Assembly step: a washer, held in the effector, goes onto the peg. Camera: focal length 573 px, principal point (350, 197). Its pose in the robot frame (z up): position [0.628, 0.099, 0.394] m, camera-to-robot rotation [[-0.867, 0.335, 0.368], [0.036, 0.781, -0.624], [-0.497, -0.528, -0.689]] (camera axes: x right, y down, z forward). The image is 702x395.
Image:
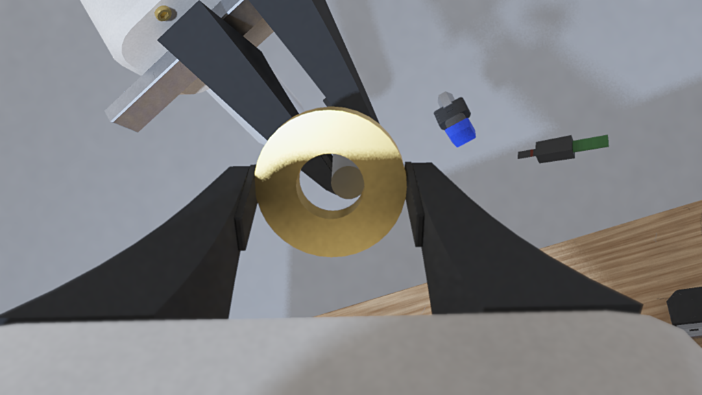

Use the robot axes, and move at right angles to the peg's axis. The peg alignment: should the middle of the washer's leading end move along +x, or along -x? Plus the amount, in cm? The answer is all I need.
-x, 0.2 cm
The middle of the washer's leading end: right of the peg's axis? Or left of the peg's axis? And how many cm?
Left, 0.4 cm
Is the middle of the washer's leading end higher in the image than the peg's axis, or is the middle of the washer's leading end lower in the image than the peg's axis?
Higher
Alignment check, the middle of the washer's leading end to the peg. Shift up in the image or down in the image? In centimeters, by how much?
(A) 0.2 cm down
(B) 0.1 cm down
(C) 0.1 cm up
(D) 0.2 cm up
A
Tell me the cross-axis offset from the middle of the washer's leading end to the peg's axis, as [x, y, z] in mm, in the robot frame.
[-2.4, 1.2, -3.2]
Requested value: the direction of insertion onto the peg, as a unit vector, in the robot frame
[0.27, -0.82, -0.50]
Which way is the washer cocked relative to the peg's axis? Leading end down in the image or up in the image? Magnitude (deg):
0 deg
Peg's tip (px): (348, 182)
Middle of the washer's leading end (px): (332, 179)
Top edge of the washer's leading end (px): (331, 106)
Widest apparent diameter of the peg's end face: 35 px
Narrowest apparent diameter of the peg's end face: 33 px
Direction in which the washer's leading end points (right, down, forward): [0.04, -0.29, 0.96]
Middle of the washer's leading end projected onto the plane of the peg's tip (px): (332, 175)
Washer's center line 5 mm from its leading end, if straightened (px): (331, 185)
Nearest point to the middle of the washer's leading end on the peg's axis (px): (348, 187)
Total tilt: 3 deg
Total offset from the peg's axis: 0.4 cm
